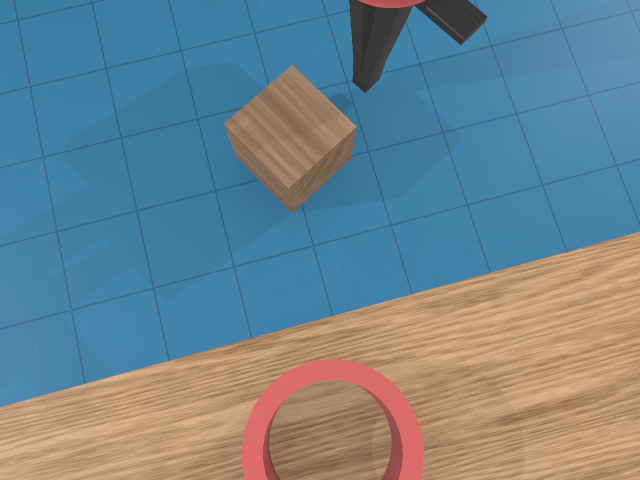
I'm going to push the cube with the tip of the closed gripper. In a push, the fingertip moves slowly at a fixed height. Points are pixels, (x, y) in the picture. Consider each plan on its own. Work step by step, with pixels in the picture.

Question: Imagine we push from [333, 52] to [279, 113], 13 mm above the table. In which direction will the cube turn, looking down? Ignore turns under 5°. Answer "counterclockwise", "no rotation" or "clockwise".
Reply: Center of mass: [291, 142]
Looking along the push, its line passes 24 mm right of the center of mass.
Pushing on the right turns it counterclockwise.
Answer: counterclockwise

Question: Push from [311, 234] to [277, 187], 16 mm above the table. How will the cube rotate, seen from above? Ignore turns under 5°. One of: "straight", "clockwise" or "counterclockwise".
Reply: Center of mass: [291, 142]
Looking along the push, its line passes 23 mm left of the center of mass.
Pushing on the left turns it clockwise.
Answer: clockwise

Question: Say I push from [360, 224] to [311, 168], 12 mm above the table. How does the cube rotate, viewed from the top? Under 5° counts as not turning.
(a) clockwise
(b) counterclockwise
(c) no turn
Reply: Center of mass: [291, 142]
Looking along the push, its line passes 2 mm right of the center of mass.
That leaves almost no lever to turn it.
Answer: c

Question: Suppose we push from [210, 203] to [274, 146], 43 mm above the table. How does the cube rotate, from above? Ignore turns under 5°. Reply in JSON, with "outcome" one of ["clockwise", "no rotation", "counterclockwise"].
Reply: Center of mass: [291, 142]
Looking along the push, its line passes 1 mm left of the center of mass.
That leaves almost no lever to turn it.
Answer: {"outcome": "no rotation"}

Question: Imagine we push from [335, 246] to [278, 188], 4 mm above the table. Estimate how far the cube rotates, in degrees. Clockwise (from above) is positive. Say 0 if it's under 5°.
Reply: Center of mass: [291, 142]
Looking along the push, its line passes 23 mm left of the center of mass.
Pushing on the left turns it clockwise.
Answer: 27

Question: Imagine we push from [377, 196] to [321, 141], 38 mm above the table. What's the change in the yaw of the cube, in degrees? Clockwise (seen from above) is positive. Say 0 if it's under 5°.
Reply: Center of mass: [291, 142]
Looking along the push, its line passes 11 mm right of the center of mass.
Pushing on the right turns it counterclockwise.
Answer: -8
